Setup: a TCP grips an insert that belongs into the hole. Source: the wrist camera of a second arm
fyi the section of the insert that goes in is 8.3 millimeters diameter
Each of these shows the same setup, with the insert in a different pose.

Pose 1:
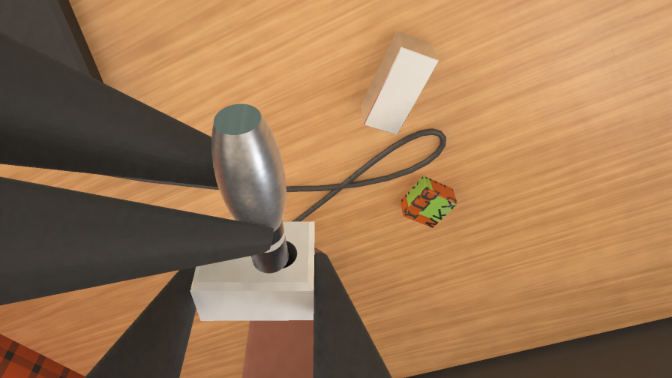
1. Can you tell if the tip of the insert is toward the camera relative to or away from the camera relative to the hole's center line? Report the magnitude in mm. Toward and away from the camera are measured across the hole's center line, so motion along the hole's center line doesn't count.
Toward, 9 mm
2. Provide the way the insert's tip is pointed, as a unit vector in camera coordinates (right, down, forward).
[0.01, 0.64, 0.77]

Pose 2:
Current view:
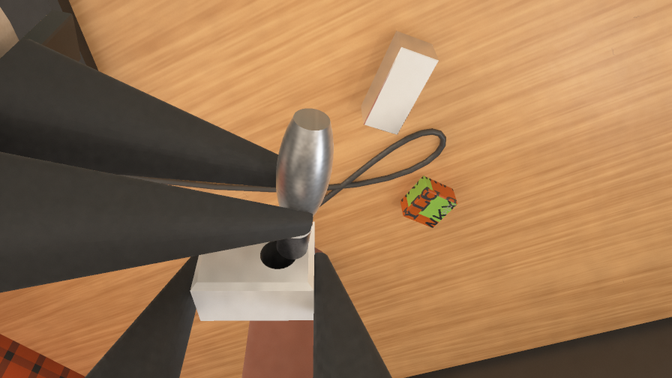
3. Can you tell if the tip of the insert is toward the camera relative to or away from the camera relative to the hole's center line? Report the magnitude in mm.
Away, 1 mm
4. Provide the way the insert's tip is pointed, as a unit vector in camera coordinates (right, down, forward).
[-0.17, 0.70, 0.70]

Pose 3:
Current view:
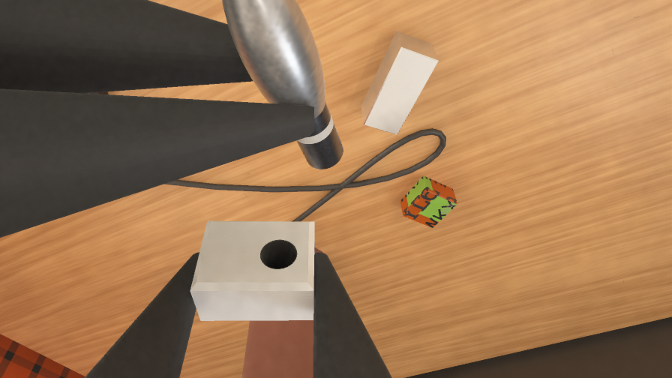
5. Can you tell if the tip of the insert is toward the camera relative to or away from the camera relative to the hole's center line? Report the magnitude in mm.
Away, 1 mm
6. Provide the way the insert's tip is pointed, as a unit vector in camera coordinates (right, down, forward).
[0.25, 0.53, 0.81]

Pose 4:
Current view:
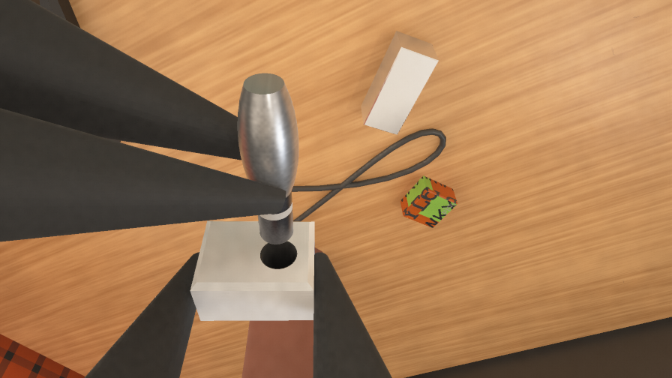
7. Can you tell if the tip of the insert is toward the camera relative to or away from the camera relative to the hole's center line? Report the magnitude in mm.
0 mm
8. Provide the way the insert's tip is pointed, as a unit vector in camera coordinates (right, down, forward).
[-0.04, 0.71, 0.70]

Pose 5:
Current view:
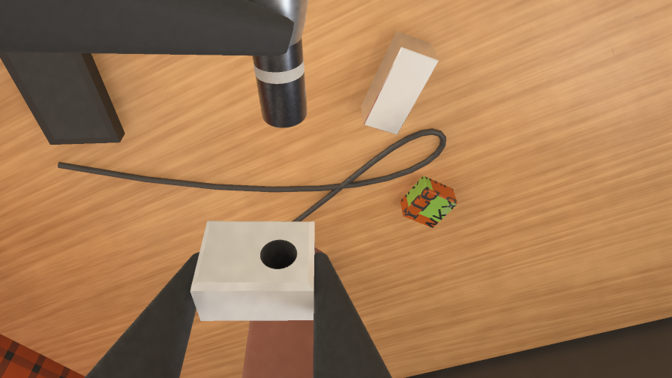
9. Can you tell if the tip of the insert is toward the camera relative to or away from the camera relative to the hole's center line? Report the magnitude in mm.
Toward, 4 mm
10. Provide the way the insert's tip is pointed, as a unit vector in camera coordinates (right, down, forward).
[0.01, 0.71, 0.70]
